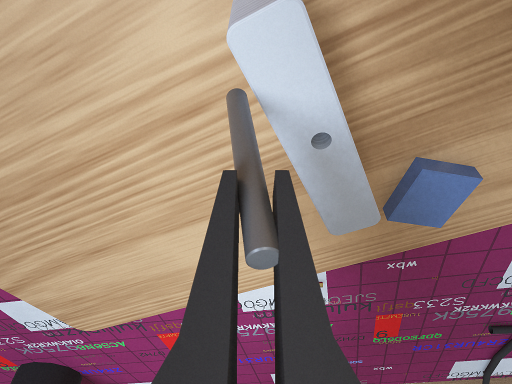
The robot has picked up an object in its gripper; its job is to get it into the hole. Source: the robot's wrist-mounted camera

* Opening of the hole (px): (321, 141)
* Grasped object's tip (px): (236, 97)
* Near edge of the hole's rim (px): (321, 132)
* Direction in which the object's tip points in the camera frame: [-0.12, -0.68, 0.73]
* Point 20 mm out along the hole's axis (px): (330, 179)
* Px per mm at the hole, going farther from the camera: 2.4
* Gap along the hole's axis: 0.003 m
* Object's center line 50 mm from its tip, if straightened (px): (226, 220)
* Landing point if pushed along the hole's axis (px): (237, 92)
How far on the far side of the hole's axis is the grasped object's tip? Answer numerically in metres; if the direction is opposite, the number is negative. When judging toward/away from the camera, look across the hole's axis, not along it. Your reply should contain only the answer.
-0.022
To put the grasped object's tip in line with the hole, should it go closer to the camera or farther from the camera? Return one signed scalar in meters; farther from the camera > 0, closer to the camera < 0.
0.022
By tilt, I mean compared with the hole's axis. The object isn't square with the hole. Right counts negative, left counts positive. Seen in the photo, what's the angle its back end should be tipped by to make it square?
6.9°
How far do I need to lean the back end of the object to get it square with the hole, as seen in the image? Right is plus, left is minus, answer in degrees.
-6.9°
